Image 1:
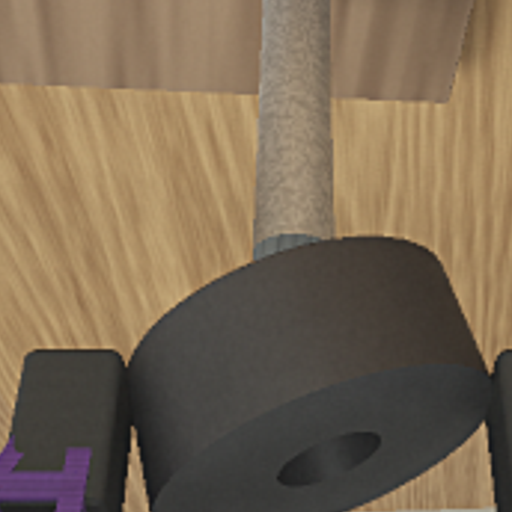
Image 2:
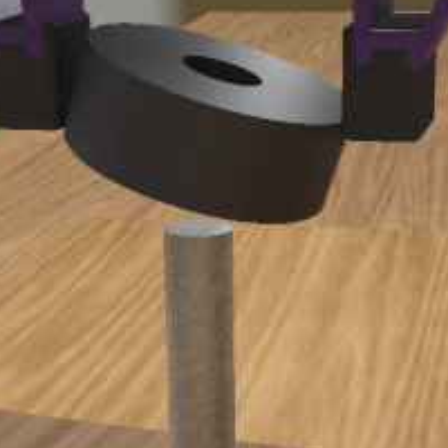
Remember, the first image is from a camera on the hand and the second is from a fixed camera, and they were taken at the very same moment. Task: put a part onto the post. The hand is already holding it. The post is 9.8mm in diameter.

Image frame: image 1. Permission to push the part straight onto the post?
Not yet. Tilt the part's back end 18 degrees left, pivoting on its leading end. Then slide it straight on.
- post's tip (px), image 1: (293, 255)
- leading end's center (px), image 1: (290, 330)
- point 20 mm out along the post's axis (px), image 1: (291, 436)
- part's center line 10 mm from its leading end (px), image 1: (318, 420)
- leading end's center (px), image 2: (194, 167)
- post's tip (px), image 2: (198, 227)
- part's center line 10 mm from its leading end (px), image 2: (214, 98)
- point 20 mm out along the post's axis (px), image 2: (195, 84)
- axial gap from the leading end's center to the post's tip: 8.7 mm
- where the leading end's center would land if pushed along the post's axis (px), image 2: (195, 228)
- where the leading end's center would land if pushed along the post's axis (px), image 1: (291, 257)

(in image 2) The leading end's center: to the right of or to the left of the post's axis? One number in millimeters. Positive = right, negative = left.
-0.4

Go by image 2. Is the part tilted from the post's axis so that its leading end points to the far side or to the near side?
far side

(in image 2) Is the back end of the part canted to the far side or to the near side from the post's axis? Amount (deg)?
near side, 7 degrees
